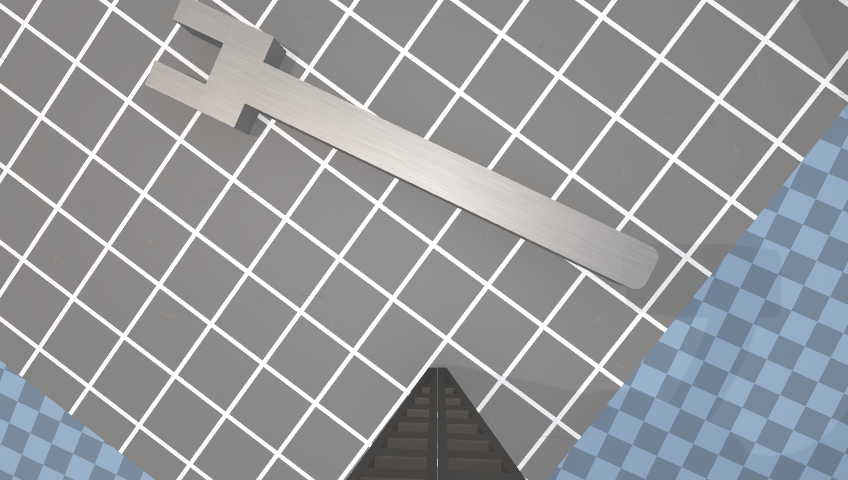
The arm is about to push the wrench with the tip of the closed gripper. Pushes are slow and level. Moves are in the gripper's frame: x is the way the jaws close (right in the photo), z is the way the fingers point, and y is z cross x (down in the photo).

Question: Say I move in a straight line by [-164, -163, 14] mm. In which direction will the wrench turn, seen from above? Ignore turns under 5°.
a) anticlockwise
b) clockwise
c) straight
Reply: c

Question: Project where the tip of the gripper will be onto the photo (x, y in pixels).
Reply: [79, 22]

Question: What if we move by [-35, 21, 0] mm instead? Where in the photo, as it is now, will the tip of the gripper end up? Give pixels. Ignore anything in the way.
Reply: [361, 425]
